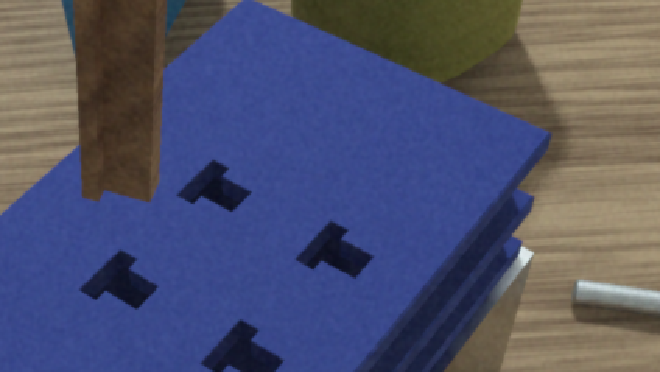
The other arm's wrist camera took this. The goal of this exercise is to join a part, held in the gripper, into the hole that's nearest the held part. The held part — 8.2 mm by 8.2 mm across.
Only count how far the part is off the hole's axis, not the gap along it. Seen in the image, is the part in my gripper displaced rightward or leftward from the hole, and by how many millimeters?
Rightward, 3.1 mm
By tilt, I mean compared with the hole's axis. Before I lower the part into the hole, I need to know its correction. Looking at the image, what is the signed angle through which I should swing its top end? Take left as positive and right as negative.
9°
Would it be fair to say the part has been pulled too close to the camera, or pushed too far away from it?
pulled
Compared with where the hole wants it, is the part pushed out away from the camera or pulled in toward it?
Pulled in
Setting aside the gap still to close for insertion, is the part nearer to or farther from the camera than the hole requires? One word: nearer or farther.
nearer
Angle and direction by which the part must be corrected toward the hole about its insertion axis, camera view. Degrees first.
22° clockwise
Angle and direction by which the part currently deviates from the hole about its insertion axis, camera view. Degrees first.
22° counterclockwise
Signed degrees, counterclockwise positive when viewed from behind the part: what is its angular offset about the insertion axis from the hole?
+22
